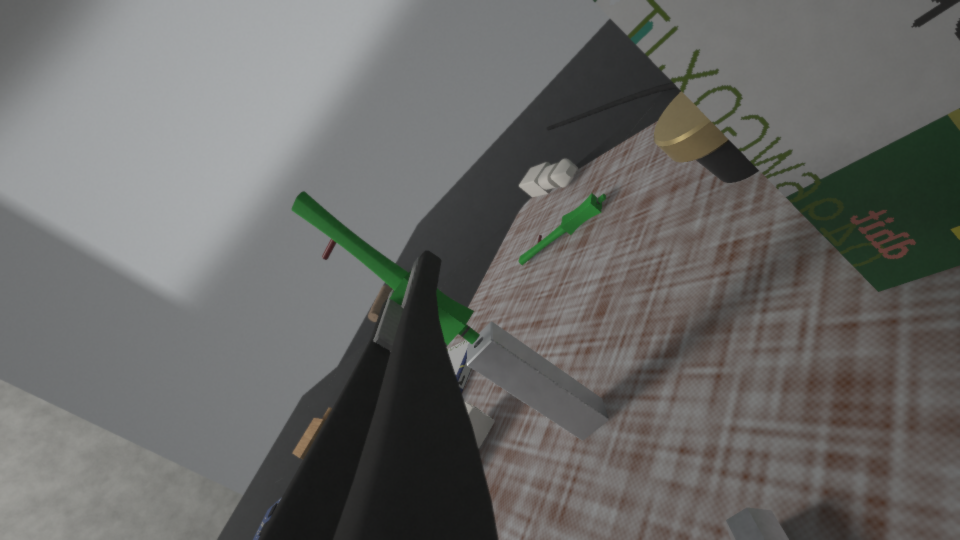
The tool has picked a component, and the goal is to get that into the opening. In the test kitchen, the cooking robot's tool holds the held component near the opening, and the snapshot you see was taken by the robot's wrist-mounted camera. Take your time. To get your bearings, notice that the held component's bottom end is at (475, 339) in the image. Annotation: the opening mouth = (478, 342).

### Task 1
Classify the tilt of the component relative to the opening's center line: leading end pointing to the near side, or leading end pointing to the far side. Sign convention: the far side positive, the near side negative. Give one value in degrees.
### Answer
-13
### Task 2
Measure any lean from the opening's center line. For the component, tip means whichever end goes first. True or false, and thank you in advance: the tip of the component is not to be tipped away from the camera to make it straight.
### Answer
False
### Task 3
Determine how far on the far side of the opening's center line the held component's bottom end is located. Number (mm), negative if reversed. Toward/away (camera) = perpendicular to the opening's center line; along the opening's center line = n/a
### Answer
-1
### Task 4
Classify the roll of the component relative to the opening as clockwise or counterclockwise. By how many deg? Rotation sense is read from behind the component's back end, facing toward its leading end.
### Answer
Unclear from this view: somewhere between 22 deg clockwise and 10 deg counterclockwise. I'd look again from closer, or from another side.
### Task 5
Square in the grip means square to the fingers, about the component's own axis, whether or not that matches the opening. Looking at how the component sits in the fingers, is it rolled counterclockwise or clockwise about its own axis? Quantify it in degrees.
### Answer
Unclear from this view: probably between 23 deg clockwise and 10 deg counterclockwise. A closer look or another angle would help.
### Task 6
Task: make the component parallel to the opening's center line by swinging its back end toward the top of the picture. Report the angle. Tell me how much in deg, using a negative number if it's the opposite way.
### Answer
-4
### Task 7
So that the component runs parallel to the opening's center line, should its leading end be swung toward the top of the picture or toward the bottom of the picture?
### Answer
Up
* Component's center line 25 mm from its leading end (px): (398, 279)
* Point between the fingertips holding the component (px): (412, 280)
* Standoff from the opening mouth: 2 mm
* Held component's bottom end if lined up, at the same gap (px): (473, 339)
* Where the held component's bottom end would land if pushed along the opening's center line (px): (480, 342)
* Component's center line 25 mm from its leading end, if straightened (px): (395, 285)
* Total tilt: 14 deg
